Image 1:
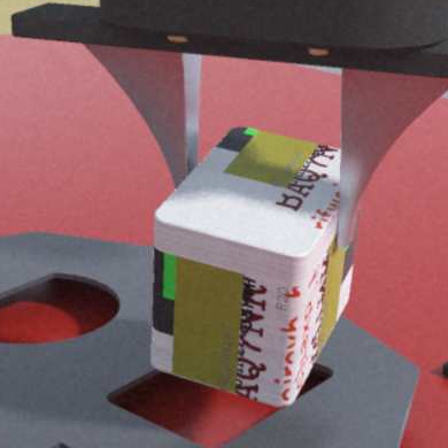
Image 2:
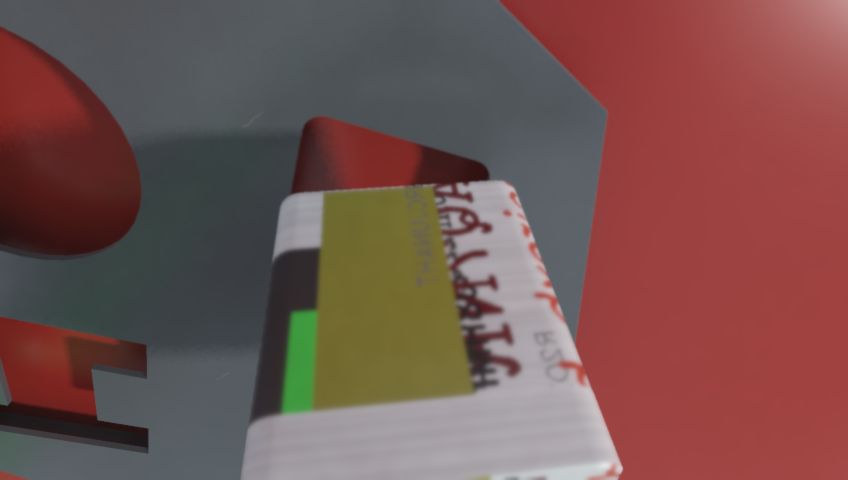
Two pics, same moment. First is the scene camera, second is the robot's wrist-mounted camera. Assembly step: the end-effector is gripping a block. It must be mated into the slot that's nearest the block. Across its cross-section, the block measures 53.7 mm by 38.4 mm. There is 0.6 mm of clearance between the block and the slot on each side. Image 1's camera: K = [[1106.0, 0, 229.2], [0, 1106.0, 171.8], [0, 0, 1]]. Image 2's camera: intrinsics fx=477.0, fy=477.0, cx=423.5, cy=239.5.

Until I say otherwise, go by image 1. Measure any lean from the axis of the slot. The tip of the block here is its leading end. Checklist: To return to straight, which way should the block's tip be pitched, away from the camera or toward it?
The tip should be pitched 12° toward the camera.
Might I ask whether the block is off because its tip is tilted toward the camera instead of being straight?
No
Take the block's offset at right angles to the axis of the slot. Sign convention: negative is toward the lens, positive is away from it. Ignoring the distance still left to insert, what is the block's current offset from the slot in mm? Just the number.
-1.2
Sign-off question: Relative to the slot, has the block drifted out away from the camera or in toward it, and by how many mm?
In toward the camera, 1.2 mm
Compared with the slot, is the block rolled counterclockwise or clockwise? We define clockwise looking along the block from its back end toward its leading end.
Counterclockwise
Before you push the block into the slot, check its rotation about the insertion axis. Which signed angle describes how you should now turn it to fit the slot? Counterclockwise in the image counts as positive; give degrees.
-18°
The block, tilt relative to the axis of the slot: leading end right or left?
Left
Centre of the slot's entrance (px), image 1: (223, 384)
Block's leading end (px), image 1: (254, 328)
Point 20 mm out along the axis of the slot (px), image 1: (224, 317)
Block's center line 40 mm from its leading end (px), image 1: (264, 200)
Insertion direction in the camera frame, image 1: [-0.02, 0.95, 0.30]
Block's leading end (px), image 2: (403, 291)
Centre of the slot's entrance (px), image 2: (371, 246)
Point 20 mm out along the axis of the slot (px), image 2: (362, 306)
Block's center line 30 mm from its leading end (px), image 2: (419, 443)
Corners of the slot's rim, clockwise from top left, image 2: (305, 110), (496, 166), (417, 343), (268, 311)
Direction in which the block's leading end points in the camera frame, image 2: [-0.11, -0.71, 0.70]
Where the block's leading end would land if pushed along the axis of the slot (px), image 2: (405, 240)
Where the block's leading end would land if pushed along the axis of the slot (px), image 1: (252, 387)
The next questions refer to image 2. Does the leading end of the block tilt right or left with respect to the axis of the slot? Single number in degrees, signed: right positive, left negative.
-7
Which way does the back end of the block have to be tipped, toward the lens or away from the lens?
Toward the lens
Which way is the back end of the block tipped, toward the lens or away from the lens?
Away from the lens
